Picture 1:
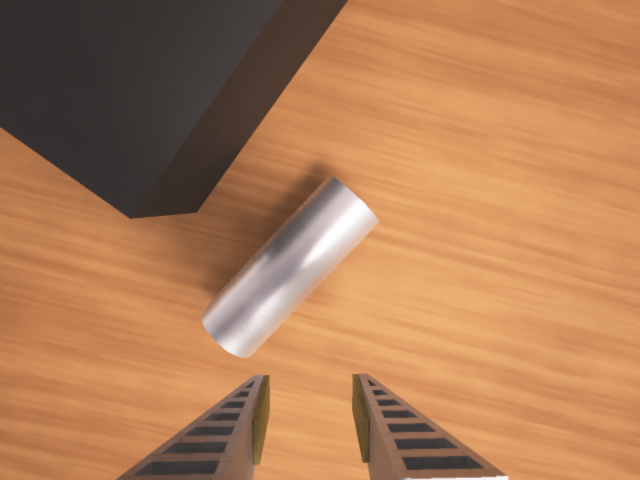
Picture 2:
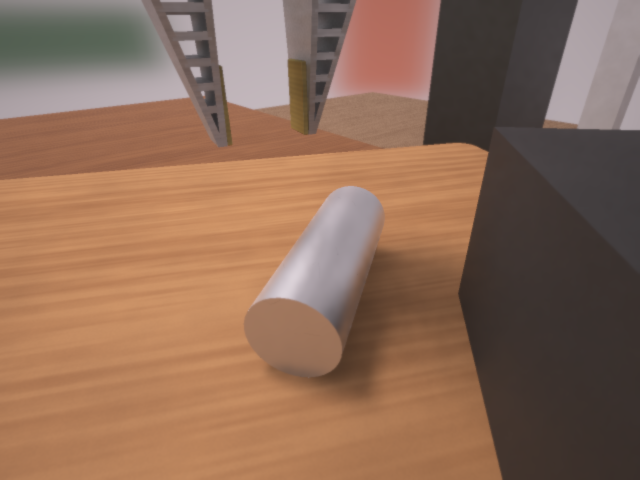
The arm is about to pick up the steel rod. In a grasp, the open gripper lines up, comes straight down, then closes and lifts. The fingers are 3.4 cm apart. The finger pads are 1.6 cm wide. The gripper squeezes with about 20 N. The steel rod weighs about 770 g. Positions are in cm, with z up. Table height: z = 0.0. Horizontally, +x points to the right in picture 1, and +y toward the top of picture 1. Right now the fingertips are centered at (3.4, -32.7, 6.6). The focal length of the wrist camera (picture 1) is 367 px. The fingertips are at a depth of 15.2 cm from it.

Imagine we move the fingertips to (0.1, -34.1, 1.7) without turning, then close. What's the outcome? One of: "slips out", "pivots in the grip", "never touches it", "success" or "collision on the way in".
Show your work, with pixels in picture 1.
Open fingertips: (220, 372) and (282, 371)
Their height above the table: 1.7 cm
Way in: clear.
Between the pads: nothing. They close 0.3 cm to the side of it.
Answer: never touches it

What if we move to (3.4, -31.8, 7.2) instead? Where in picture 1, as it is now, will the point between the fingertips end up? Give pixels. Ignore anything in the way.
(311, 379)

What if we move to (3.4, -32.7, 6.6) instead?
(311, 392)
